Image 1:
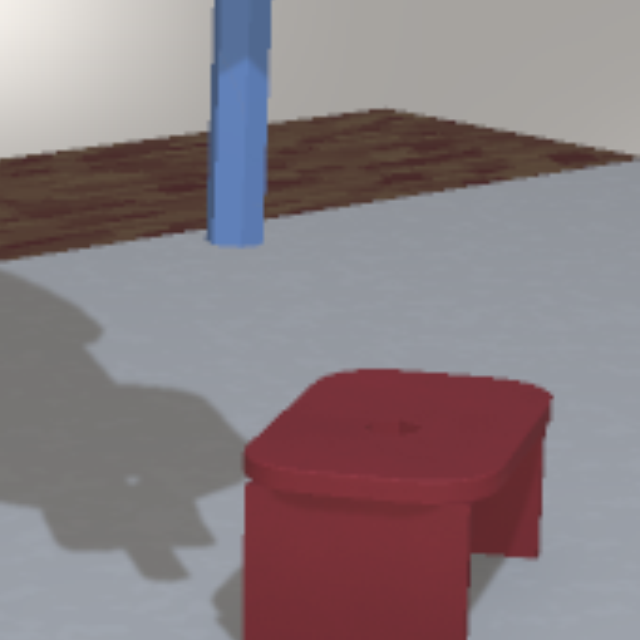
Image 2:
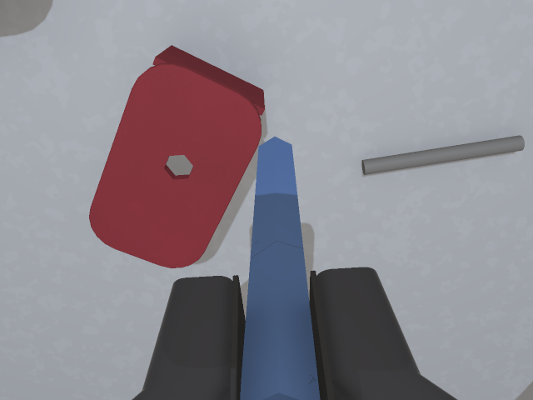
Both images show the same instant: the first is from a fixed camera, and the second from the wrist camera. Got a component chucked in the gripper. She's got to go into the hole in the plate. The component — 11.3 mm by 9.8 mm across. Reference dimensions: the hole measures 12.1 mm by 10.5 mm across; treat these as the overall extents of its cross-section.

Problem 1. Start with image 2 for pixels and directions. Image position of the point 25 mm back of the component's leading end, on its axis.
(276, 193)

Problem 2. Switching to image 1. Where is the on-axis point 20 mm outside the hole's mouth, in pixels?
(395, 332)

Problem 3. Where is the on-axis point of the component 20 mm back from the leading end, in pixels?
(237, 137)

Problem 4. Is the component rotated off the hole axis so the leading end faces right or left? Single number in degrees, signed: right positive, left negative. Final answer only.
-1

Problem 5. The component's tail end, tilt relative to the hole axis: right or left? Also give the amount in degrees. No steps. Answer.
1° right

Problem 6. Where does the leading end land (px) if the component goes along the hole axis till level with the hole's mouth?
(231, 462)

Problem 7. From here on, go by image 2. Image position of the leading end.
(275, 154)

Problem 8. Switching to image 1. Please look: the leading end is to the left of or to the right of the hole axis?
left

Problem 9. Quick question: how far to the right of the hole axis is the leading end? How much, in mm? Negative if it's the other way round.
-32

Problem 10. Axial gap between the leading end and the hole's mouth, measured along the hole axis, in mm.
44 mm

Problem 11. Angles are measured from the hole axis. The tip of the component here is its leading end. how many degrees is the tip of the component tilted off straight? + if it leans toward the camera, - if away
+2°

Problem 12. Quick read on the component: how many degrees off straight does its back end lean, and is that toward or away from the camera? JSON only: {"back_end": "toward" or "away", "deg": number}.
{"back_end": "away", "deg": 2}

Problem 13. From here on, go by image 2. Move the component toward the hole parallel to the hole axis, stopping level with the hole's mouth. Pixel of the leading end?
(271, 114)

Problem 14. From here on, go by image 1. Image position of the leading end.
(234, 242)

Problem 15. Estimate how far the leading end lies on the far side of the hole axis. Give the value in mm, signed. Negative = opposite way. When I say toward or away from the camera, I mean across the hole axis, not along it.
-29

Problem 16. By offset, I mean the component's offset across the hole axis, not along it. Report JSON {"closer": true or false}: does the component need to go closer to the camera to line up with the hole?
{"closer": false}

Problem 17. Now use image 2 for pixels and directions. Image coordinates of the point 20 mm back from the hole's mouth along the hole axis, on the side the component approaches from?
(169, 188)

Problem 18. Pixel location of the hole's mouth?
(178, 167)

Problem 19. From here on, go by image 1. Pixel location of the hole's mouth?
(393, 427)

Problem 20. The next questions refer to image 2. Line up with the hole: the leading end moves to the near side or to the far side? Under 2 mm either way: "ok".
far side

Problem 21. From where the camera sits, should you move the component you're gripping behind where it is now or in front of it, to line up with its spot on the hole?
Behind
